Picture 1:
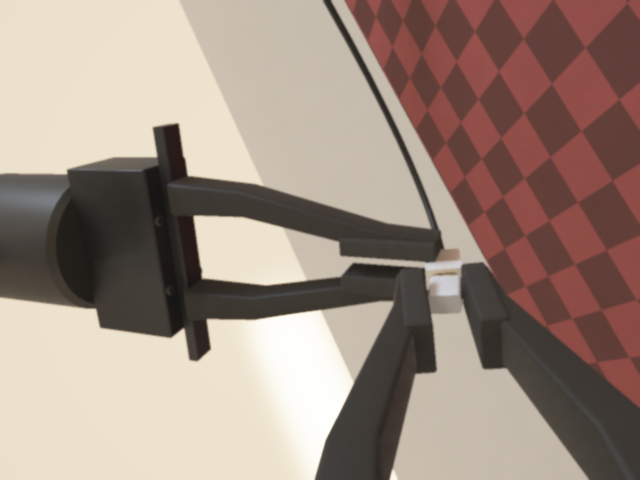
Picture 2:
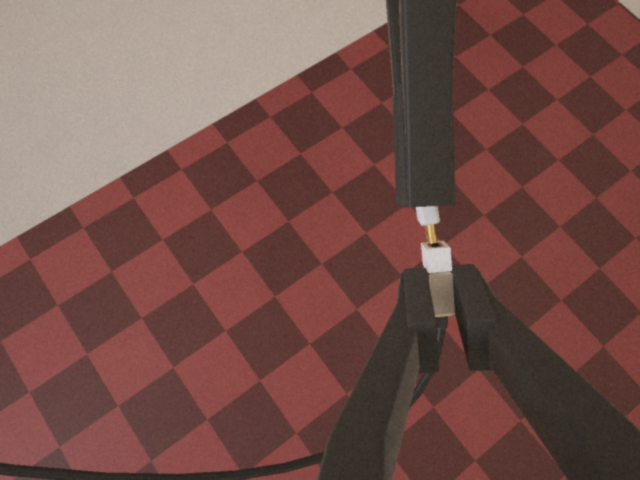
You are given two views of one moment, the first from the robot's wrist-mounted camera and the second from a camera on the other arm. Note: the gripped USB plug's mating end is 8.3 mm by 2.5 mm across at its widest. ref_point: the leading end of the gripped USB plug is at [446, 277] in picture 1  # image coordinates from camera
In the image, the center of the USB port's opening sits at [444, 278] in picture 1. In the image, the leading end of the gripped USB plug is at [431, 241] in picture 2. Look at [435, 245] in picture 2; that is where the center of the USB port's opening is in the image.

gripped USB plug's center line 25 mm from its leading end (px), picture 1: [444, 301]
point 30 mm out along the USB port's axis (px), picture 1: [448, 313]
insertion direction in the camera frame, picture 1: [0.17, -0.30, 0.94]
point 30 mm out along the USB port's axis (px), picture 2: [427, 158]
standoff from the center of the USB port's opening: 1 mm
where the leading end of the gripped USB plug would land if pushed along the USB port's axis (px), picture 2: [431, 244]
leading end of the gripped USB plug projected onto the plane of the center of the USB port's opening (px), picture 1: [446, 276]
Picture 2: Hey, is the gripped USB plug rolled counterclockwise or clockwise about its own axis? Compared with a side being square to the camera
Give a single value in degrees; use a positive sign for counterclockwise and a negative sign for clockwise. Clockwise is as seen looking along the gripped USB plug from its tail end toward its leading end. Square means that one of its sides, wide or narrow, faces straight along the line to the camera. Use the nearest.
7
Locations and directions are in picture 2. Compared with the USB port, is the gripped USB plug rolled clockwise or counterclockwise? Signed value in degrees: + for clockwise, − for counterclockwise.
0
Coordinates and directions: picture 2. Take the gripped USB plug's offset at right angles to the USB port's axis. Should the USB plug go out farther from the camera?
No
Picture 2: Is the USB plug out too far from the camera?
Yes
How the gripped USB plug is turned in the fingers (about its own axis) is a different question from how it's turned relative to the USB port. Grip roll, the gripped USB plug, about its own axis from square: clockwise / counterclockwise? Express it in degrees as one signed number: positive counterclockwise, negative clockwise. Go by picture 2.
0
